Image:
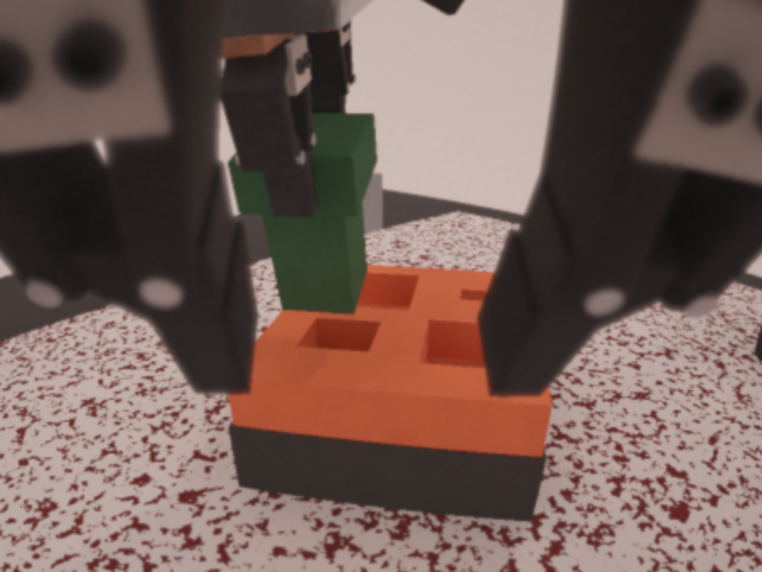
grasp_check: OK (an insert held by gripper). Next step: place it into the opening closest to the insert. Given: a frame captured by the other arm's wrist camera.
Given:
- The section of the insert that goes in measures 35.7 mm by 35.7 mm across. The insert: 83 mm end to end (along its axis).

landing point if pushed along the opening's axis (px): (328, 331)

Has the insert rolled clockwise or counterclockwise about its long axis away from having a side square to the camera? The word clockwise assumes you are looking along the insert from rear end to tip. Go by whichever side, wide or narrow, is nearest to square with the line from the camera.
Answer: clockwise
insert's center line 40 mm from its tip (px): (316, 220)
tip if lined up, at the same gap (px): (339, 290)
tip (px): (326, 289)

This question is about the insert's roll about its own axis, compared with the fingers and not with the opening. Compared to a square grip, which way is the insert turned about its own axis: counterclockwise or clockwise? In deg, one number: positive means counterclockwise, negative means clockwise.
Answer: 0

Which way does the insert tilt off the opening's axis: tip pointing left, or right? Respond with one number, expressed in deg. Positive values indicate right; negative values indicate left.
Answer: +4

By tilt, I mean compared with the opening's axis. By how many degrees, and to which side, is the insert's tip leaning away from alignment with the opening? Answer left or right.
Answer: 4 degrees, right

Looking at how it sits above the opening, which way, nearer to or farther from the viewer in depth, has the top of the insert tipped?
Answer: Toward the viewer

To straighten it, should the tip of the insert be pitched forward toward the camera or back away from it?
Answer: The tip should be pitched forward toward the camera.
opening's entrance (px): (340, 333)
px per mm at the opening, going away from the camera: 0.8
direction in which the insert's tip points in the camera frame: [0.09, 0.71, 0.70]
